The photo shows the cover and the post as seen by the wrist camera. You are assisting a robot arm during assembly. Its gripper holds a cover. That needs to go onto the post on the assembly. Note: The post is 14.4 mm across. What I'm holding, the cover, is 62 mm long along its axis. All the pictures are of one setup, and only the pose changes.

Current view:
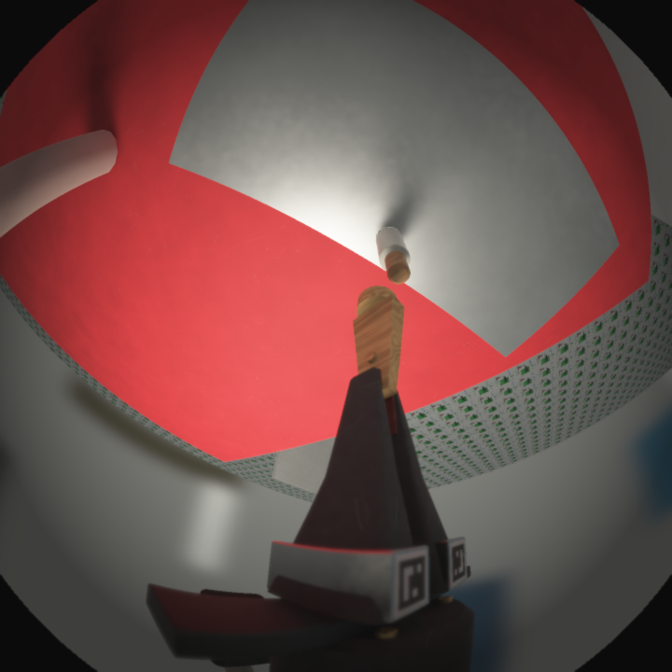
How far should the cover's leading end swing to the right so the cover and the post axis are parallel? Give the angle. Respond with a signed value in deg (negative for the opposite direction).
-3
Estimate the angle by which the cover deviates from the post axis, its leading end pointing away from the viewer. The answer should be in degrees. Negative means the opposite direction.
-1
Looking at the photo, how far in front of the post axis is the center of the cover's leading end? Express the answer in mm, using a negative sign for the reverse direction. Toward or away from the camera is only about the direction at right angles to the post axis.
-5.3
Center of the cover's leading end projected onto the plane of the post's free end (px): (376, 287)

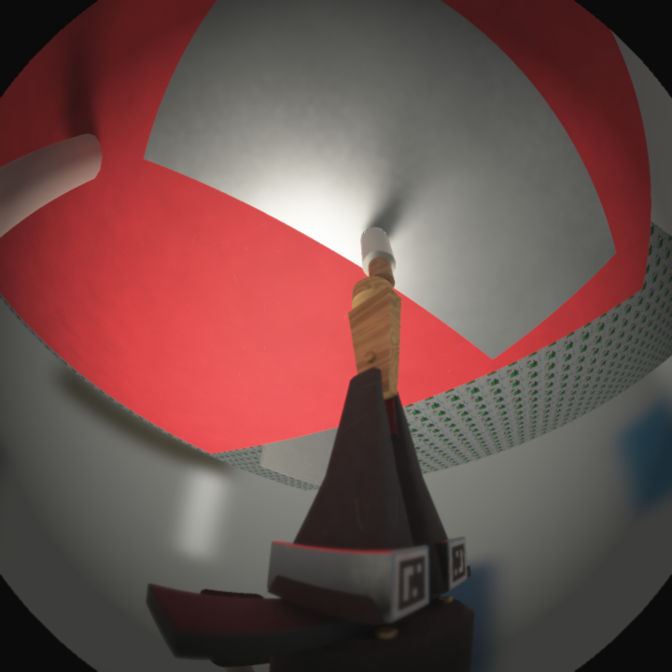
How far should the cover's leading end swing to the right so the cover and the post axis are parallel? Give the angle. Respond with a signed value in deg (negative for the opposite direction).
-1
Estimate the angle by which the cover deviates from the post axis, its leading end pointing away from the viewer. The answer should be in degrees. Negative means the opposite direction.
-6
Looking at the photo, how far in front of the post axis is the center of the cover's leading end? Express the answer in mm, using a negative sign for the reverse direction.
-0.1
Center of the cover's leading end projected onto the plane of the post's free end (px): (372, 287)

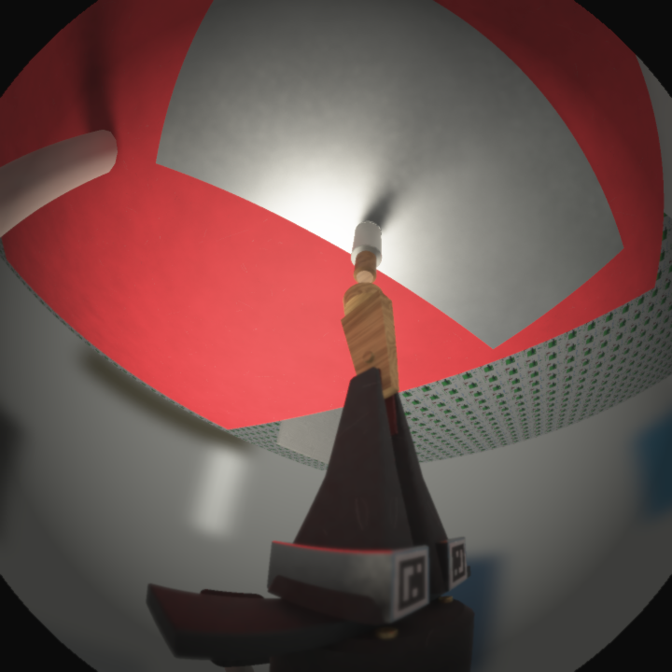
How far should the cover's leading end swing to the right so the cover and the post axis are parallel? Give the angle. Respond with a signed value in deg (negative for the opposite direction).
10
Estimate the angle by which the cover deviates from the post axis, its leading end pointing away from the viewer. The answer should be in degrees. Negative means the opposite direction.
3
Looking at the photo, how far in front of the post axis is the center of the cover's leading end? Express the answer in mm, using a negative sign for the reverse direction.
0.1
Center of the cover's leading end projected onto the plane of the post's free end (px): (365, 277)
